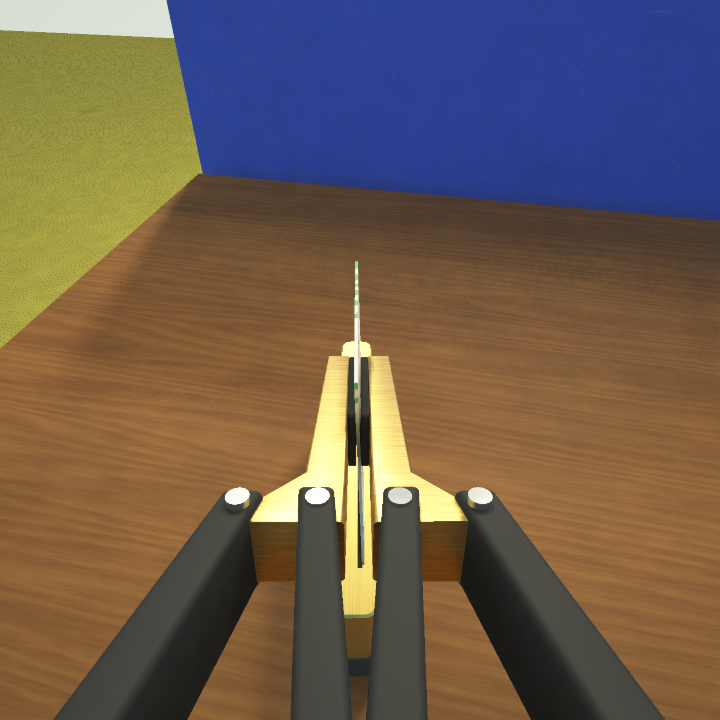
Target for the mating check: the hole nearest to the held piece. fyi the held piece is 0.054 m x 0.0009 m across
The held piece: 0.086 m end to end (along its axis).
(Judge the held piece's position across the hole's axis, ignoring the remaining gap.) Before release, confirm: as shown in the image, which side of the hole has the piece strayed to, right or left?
Right

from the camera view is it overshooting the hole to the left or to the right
to the right

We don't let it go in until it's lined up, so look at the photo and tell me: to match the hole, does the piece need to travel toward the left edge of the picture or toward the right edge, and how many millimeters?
Toward the left edge, 1.2 mm

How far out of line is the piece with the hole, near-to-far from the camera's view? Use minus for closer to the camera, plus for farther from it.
-14.4 mm

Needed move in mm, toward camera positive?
-14.4 mm

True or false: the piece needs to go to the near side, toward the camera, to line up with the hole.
False
